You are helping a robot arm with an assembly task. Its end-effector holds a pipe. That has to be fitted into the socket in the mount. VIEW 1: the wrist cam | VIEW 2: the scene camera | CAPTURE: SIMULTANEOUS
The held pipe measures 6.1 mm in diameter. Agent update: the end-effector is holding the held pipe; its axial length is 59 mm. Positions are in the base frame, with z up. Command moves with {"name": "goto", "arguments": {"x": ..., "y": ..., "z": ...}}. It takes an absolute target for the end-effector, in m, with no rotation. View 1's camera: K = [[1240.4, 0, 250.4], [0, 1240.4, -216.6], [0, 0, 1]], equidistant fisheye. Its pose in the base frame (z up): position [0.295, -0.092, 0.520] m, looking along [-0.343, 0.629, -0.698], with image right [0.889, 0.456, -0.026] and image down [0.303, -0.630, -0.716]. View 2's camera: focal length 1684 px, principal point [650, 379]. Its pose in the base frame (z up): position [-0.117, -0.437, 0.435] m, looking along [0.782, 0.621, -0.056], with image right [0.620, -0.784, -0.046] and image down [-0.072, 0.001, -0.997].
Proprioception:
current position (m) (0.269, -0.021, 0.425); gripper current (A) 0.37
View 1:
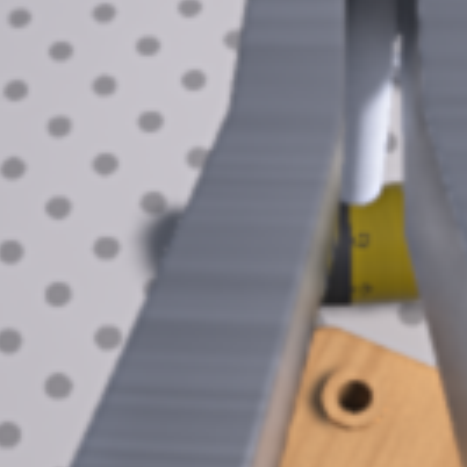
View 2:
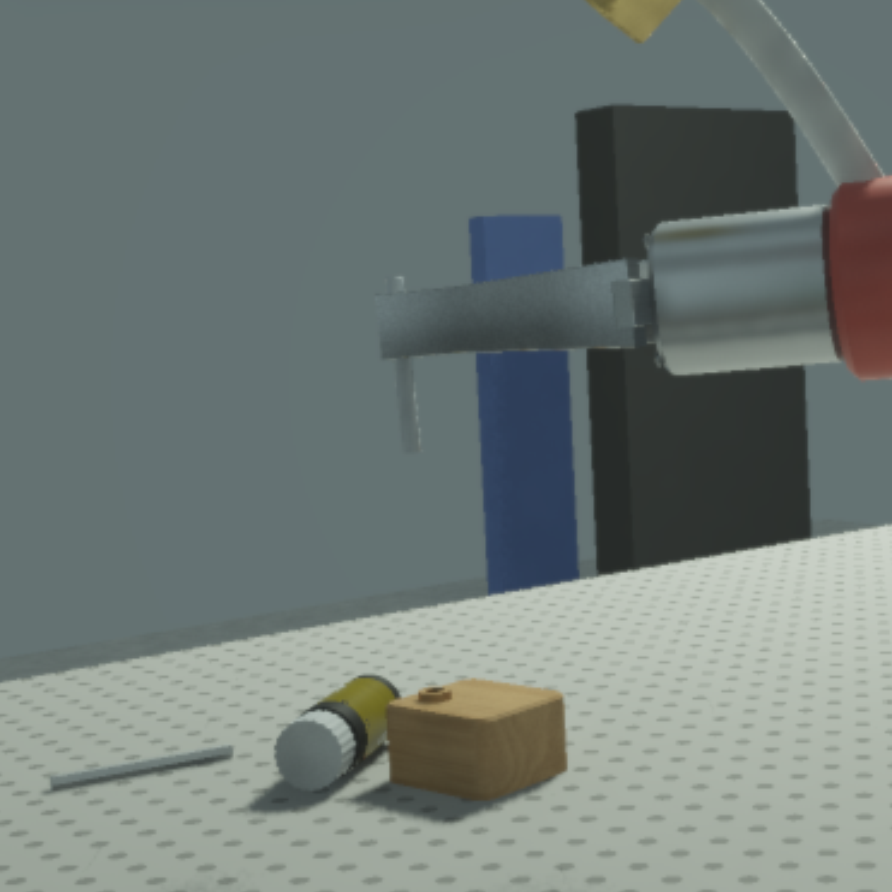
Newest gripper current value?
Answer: 0.37 A
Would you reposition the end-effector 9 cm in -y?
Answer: {"name": "goto", "arguments": {"x": 0.269, "y": -0.111, "z": 0.425}}
